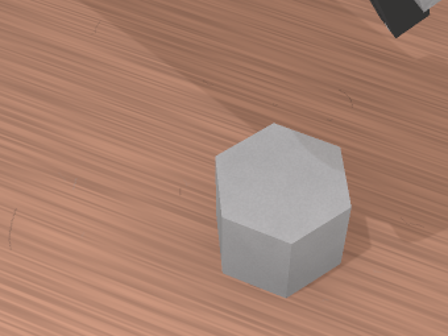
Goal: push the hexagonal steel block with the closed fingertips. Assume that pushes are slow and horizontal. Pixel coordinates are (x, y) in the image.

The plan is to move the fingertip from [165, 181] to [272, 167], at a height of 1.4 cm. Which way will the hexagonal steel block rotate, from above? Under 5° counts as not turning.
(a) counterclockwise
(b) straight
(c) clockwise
c
